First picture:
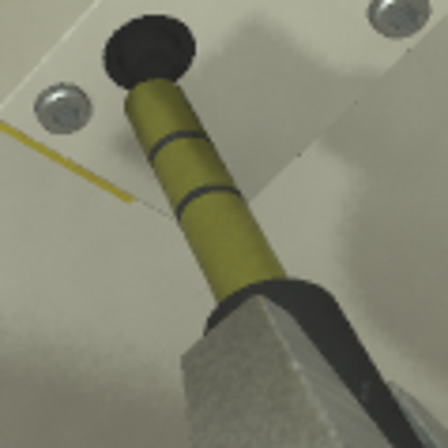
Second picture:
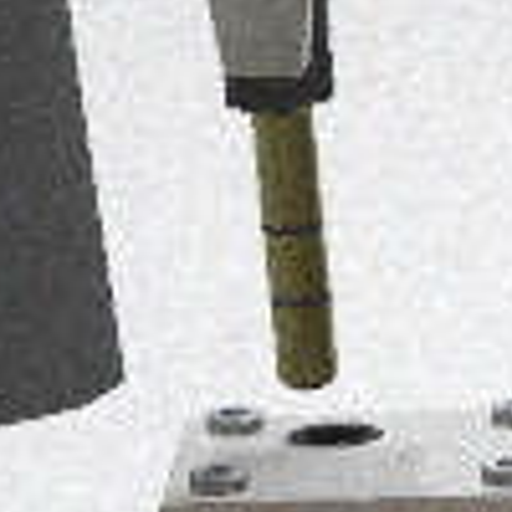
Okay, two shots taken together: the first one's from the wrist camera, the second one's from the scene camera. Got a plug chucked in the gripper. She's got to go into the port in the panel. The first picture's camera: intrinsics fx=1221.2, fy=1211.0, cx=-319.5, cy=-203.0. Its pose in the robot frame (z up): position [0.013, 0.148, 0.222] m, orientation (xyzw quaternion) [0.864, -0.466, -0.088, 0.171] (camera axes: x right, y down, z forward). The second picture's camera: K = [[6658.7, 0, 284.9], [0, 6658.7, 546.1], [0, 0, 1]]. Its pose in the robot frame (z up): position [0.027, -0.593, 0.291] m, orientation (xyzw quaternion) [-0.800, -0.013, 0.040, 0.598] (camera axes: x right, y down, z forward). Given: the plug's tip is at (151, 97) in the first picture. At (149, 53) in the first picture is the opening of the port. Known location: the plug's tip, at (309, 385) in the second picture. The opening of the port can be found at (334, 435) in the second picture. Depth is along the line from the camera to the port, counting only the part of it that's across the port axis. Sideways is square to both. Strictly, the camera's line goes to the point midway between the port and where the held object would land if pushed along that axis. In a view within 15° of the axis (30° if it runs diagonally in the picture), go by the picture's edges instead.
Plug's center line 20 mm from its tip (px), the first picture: (225, 238)
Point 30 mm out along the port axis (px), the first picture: (275, 251)
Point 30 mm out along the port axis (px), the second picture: (320, 150)
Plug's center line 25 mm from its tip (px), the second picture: (285, 147)
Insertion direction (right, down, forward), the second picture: [0.05, 0.96, 0.28]
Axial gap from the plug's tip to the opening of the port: 5.4 mm
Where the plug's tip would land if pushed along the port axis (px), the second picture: (311, 435)
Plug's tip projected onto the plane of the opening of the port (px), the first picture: (133, 67)

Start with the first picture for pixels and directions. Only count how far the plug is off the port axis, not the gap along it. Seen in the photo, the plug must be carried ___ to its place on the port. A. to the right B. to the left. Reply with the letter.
A

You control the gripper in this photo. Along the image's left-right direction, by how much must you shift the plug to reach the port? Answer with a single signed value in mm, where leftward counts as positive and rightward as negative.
-2.2 mm

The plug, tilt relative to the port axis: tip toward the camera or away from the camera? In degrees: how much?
Toward, 1.3°
